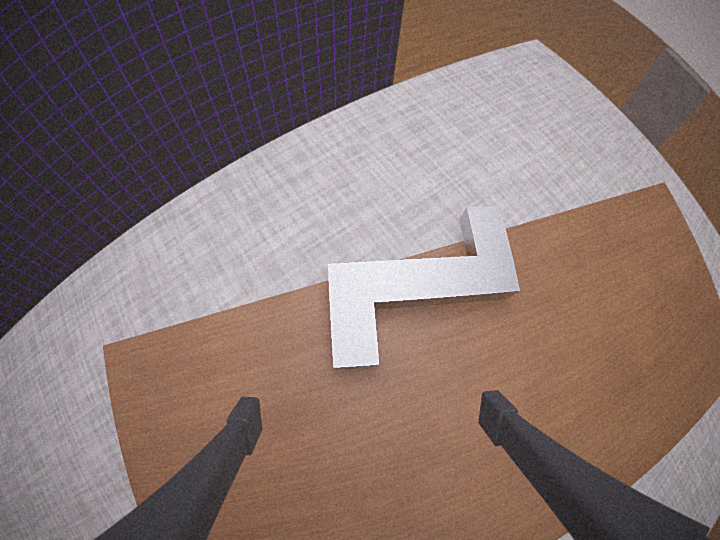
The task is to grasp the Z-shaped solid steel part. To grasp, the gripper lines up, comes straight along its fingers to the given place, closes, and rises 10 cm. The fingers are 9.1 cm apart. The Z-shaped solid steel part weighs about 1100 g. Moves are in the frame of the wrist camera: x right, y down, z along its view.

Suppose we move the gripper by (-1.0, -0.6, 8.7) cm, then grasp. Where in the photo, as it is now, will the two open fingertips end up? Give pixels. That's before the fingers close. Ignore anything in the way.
(282, 352) and (422, 350)

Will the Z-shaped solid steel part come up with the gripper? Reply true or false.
false

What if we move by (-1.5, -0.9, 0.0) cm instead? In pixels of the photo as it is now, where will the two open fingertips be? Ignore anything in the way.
(225, 391) and (446, 391)

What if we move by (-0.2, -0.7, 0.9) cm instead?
(260, 390) and (469, 385)
